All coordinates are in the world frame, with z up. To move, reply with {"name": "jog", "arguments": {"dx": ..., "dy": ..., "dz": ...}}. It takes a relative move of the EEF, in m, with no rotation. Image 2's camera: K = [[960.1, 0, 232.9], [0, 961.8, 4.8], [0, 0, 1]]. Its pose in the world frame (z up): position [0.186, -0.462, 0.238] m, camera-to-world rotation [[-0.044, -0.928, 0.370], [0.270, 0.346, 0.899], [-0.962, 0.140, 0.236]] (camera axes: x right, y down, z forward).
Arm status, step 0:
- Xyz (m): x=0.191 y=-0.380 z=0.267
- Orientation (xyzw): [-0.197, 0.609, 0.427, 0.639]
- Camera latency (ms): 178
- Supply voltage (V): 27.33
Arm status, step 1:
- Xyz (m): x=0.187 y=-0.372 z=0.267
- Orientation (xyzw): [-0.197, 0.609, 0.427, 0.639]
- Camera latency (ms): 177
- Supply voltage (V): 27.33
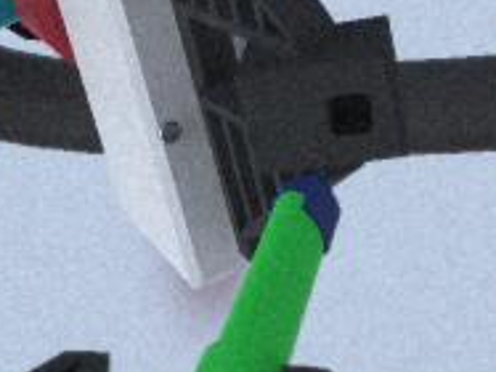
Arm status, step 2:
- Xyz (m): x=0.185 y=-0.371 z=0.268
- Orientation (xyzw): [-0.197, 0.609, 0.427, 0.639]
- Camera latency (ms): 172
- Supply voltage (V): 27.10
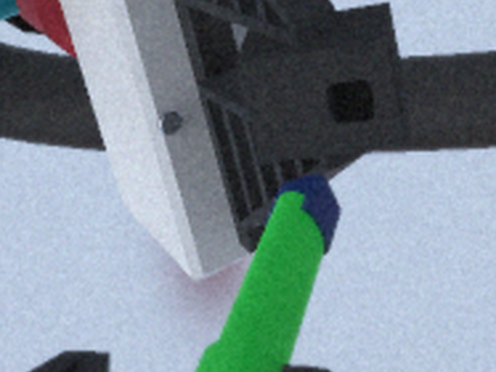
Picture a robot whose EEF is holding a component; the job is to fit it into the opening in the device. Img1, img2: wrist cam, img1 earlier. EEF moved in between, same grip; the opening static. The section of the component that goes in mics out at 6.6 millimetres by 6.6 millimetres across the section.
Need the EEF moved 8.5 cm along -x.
{"name": "jog", "arguments": {"dx": -0.085, "dy": 0.000, "dz": 0.000}}
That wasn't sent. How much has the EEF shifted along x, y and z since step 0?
x=-0.006 y=0.009 z=0.001
